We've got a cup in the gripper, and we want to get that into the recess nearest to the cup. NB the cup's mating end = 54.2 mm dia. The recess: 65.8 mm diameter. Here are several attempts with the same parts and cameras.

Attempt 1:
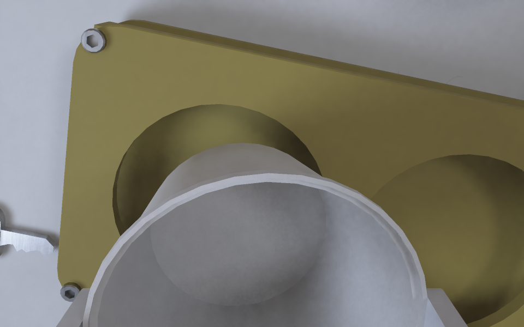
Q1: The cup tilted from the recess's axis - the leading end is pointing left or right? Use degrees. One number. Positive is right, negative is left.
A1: -8
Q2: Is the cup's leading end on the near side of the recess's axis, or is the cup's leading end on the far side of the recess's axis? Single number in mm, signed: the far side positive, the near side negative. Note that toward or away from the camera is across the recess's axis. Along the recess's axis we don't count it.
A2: 3.0
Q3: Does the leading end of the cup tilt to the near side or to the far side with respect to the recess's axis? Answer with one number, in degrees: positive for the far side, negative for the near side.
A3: 1
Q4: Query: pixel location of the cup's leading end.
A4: (240, 229)
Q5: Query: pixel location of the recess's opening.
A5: (219, 209)
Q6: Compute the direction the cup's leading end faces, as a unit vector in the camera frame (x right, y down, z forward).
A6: [-0.14, -0.33, 0.93]

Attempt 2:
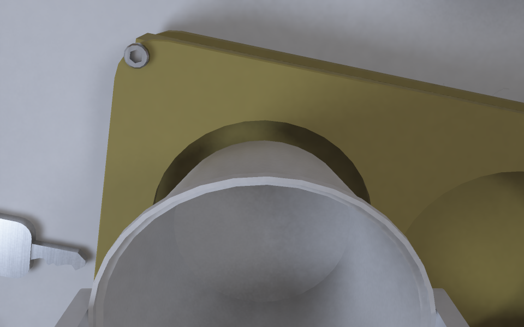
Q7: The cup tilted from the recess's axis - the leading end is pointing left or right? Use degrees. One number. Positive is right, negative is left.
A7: 0
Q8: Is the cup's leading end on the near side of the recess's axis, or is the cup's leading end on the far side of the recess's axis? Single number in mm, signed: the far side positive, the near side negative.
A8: 0.0
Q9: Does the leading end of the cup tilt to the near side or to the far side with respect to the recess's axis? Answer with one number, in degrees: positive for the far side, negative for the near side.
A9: 0
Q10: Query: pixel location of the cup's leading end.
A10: (262, 226)
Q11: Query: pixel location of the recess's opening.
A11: (262, 226)
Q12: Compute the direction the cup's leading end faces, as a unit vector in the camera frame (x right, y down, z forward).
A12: [0.00, -0.35, 0.94]

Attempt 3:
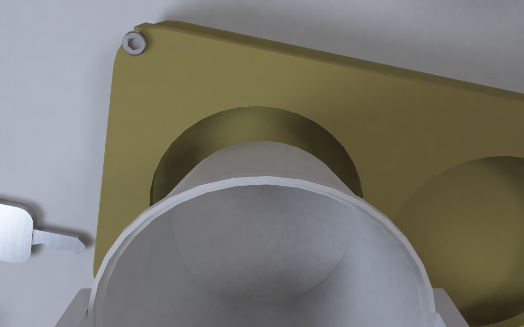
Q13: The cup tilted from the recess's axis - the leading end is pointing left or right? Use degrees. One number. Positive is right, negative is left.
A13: 0
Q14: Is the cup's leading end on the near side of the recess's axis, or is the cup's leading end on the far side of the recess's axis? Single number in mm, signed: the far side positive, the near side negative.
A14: 2.6
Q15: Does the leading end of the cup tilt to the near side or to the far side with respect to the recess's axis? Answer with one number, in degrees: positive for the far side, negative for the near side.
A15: 0
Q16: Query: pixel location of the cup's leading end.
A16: (261, 227)
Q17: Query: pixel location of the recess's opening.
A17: (256, 210)
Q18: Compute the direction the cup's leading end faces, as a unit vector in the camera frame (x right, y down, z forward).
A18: [0.00, -0.35, 0.94]
